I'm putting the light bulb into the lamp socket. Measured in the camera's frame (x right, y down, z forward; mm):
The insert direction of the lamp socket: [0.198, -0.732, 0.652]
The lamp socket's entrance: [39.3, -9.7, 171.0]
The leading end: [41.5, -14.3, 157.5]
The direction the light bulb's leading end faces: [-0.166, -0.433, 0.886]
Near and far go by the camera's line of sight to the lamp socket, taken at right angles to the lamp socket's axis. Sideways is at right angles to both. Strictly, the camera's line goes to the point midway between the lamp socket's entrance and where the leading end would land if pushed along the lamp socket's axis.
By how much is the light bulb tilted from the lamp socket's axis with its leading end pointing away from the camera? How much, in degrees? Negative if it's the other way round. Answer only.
21
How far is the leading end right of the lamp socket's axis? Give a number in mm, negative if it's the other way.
5.1
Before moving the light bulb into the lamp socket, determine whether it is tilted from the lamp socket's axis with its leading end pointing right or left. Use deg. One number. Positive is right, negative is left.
-23
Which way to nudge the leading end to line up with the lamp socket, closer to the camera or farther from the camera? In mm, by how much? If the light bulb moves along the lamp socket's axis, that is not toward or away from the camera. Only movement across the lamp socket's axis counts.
12.7 mm farther
